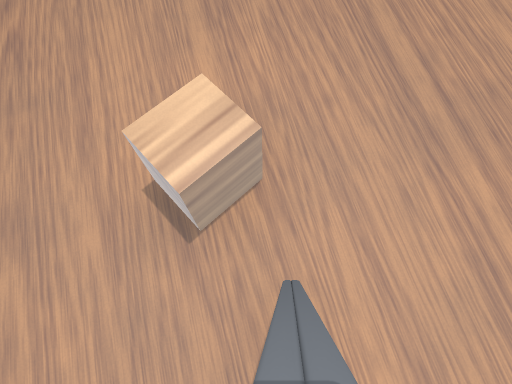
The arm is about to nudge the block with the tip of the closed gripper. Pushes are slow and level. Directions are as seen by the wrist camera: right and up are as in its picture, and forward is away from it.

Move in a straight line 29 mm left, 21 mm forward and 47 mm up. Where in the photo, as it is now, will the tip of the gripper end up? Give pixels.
(221, 168)

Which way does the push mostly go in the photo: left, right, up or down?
up

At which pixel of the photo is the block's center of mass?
(201, 157)

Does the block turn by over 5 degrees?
Yes.

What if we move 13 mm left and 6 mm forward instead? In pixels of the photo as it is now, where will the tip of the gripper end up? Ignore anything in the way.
(256, 282)
